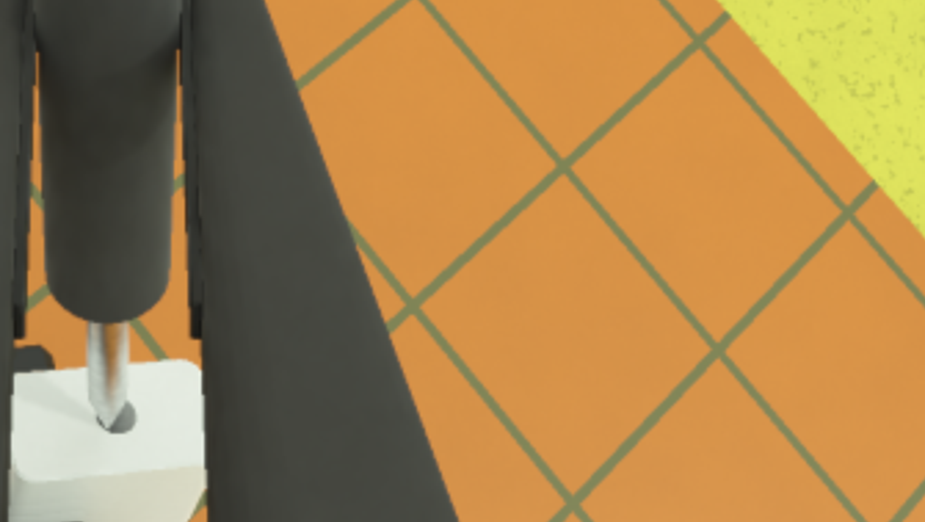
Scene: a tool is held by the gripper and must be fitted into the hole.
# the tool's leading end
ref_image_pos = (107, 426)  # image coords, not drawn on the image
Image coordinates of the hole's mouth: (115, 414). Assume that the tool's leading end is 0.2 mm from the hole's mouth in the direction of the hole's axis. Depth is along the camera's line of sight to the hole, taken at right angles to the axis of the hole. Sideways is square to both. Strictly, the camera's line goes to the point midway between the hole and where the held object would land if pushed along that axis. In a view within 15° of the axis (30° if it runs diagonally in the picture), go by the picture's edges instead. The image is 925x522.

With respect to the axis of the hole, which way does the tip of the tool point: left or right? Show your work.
Tip at (107, 426)
50 mm back along its center line: (107, 121)
If it were straight, that would be at (237, 129)
The difference has a component of 121.6 px left
At about 11.42 px/mm, that's 121.6 / 11.42 = 10.6 mm
Its back end leans asin(10.6 / 50) = 12° that way, so its tip points right
Final answer: right
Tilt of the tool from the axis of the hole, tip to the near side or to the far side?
far side
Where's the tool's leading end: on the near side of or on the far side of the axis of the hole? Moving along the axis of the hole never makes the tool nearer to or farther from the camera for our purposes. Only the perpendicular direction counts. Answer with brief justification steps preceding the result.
Tip at (107, 426), hole at (115, 414)
Gap along the axis ≈ 0.2 mm
Pushed straight in, it lands at (107, 427)
Its miss has a component of 15.4 px to the near side
Scale that way ≈ 8.19 px/mm
Offset = 15.4 / 8.19 = 1.9 mm
Final answer: near side
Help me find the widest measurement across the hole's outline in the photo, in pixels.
43 px
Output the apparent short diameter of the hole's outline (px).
37 px
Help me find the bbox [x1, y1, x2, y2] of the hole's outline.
[94, 395, 136, 434]
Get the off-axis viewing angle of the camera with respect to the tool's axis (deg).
31°
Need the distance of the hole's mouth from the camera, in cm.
21.0 cm
